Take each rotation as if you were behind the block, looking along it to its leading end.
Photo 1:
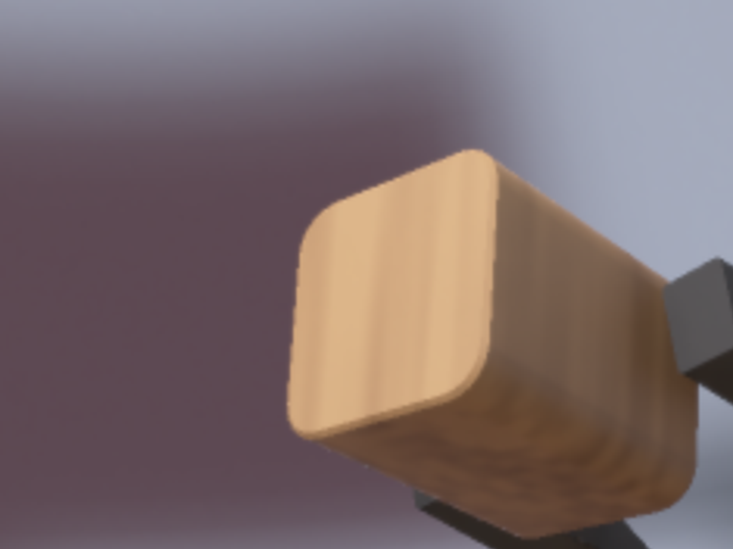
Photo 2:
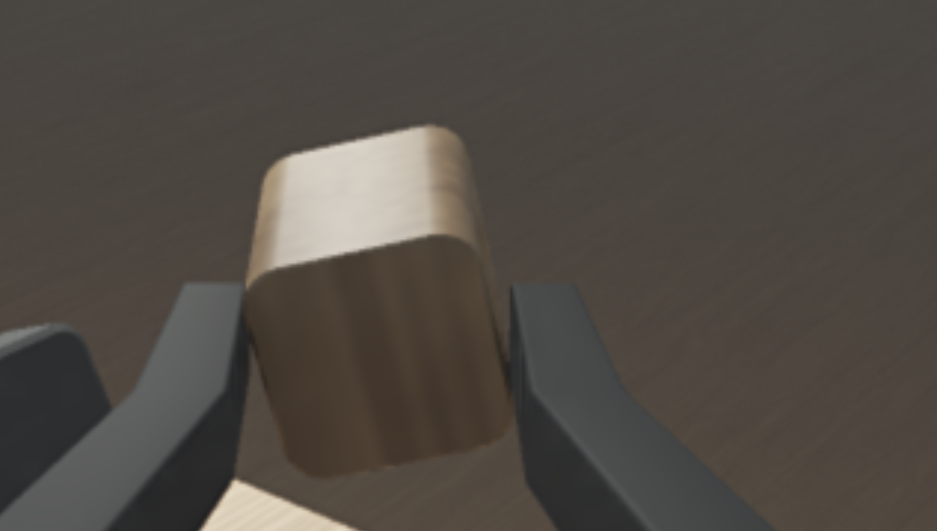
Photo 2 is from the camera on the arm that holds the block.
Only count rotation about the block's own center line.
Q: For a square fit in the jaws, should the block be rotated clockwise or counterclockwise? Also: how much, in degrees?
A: clockwise, 13.0°

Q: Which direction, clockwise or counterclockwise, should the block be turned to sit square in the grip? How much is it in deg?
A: clockwise, 13.0°

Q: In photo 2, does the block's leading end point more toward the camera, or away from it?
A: away
